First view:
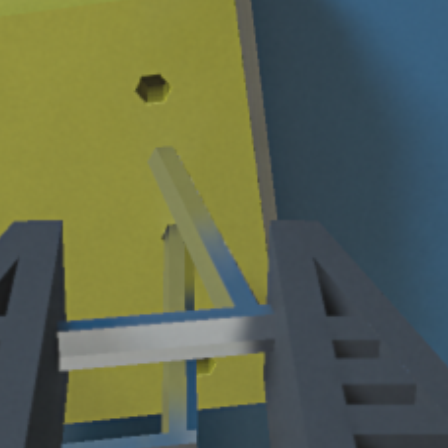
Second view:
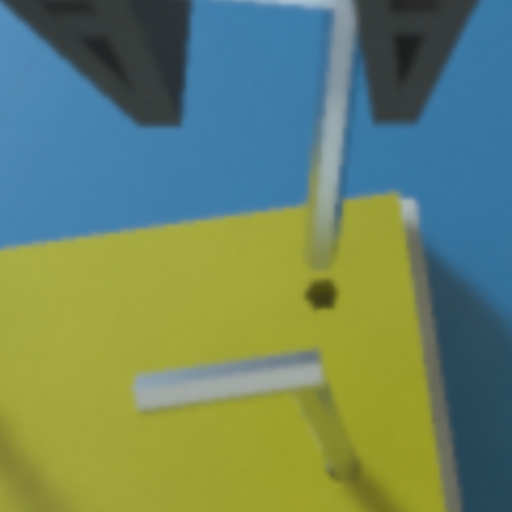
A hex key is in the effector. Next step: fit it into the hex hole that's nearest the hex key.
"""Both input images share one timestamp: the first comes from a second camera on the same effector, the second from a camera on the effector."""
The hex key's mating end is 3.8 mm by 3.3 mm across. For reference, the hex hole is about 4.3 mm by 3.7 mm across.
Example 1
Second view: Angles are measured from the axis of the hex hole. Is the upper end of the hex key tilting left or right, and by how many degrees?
Right, 13 degrees
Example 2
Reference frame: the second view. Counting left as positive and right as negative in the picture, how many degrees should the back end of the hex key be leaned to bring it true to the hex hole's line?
13°
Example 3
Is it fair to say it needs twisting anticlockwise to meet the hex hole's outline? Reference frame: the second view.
Yes
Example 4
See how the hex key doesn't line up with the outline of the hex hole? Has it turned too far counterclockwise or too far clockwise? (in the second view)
clockwise
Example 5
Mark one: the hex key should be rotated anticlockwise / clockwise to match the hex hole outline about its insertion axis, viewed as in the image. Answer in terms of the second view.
anticlockwise
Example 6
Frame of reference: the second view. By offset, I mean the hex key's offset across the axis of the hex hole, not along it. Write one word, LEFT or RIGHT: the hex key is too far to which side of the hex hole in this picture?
RIGHT
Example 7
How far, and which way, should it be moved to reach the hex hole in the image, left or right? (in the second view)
1 mm left
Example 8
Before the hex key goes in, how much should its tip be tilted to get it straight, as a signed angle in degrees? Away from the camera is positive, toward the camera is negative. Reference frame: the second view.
+9°
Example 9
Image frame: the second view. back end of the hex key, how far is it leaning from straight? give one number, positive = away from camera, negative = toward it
+9°
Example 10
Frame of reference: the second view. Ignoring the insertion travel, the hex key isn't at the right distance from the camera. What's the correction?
Move it farther from the camera.
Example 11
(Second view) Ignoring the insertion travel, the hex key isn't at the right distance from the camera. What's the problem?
It's too close to the camera.
